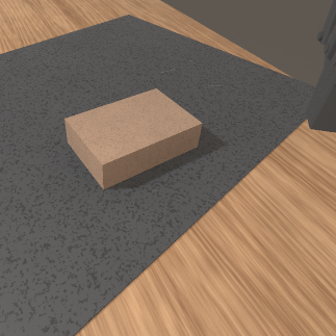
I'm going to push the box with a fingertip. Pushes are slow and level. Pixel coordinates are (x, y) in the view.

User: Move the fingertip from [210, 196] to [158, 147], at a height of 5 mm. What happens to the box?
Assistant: It slides, and turns counterclockwise by about 20° (seen from above).
